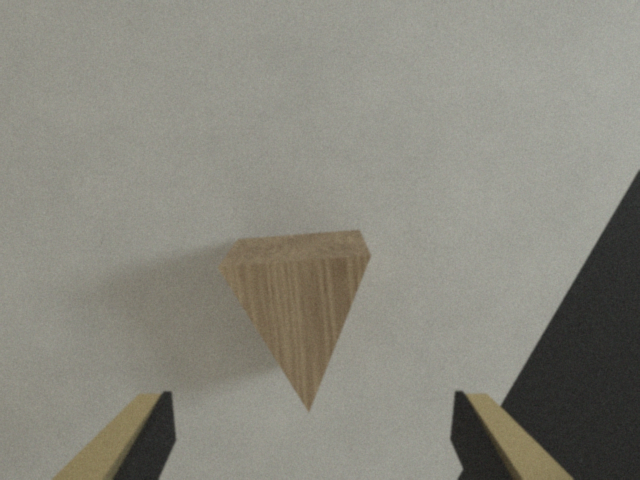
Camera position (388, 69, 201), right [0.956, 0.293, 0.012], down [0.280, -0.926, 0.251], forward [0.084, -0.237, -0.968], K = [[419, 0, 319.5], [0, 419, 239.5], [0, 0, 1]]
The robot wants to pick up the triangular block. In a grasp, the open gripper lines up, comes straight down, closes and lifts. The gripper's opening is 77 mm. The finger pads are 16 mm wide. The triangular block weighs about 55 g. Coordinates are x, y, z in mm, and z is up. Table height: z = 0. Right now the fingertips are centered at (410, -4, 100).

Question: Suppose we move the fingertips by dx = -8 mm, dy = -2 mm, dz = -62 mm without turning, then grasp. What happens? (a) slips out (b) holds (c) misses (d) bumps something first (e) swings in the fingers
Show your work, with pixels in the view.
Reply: Open fingertips: (203, 316) and (386, 316)
Their height above the table: 38 mm
Way in: clear.
The fingers overlap it by 6 mm from their tips.
Width at the pads: 43 mm
Once gripped, the pads press on it about 25° from head-on.
Weight: about 55 g
Center of mass: (301, 294), 3 mm horizontally from the middle of where it's gripped
The pads can hold that.
Answer: b
